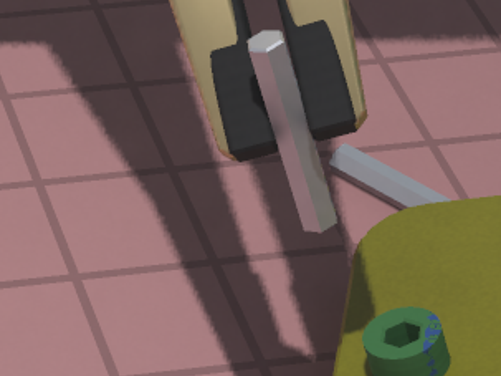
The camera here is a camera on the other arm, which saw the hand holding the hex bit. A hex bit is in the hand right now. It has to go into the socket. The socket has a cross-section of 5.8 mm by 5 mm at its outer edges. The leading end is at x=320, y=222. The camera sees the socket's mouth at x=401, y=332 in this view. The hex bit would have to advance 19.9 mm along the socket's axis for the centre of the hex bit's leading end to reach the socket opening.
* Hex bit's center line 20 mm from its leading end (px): x=286, y=112
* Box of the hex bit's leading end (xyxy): [303, 211, 337, 233]
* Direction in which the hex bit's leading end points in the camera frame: [0.37, 0.75, 0.55]
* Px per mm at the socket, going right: 7.0
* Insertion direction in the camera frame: [0.37, 0.75, 0.55]
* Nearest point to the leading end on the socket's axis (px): x=371, y=229
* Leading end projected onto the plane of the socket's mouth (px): x=351, y=324
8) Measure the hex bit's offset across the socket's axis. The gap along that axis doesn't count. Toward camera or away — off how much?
5 mm away from the camera.
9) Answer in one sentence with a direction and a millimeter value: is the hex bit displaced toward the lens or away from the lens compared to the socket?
It is displaced 5 mm away from the lens.
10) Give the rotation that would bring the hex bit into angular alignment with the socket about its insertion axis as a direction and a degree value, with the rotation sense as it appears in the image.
clockwise 13 deg
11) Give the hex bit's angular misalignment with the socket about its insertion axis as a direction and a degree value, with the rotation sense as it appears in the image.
anticlockwise 13 deg
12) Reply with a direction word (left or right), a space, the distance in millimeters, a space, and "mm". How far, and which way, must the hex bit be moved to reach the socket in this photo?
right 7 mm
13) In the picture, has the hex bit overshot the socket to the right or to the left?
It has overshot to the left.
